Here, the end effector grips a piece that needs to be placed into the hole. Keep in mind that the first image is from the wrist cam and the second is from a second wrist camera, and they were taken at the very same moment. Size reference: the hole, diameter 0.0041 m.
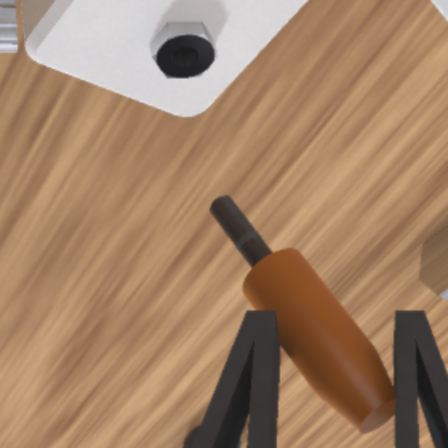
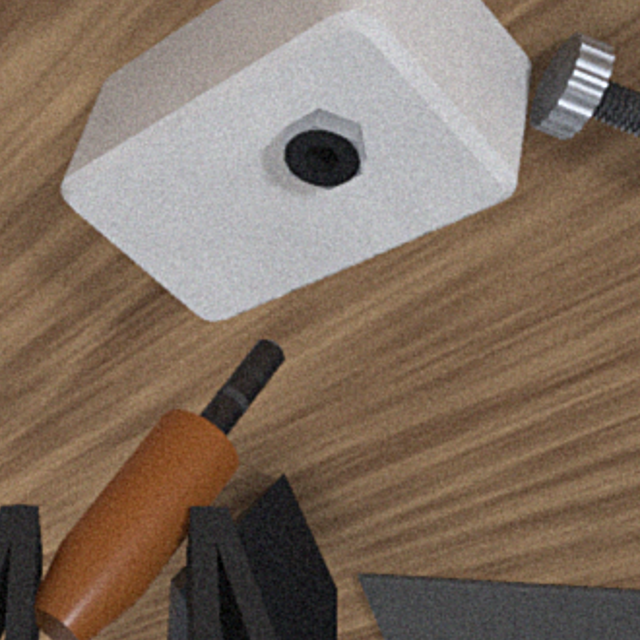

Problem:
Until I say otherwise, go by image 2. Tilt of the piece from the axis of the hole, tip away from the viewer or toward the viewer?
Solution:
Toward
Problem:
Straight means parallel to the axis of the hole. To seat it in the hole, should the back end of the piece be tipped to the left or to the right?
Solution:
right
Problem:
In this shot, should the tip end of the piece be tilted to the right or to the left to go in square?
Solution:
It should be tilted to the left.
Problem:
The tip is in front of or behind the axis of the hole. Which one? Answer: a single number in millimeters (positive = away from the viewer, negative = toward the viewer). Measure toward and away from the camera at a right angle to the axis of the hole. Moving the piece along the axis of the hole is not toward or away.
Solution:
0.0
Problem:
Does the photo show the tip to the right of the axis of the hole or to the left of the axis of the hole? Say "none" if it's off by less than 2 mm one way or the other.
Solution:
none
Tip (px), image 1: [218, 202]
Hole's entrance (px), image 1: [185, 56]
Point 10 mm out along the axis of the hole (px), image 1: [196, 104]
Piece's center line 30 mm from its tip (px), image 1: [341, 365]
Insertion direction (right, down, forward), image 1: [-0.25, -0.79, 0.55]
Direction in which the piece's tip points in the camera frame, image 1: [-0.56, -0.67, 0.48]
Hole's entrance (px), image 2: [321, 158]
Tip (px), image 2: [273, 348]
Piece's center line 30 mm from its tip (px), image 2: [106, 562]
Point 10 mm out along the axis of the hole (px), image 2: [305, 220]
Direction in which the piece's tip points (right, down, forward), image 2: [0.56, -0.69, 0.46]
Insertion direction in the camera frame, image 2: [0.26, -0.80, 0.54]
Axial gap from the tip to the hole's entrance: 28.5 mm
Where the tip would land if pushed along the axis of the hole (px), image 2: [321, 158]
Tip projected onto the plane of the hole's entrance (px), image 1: [185, 56]
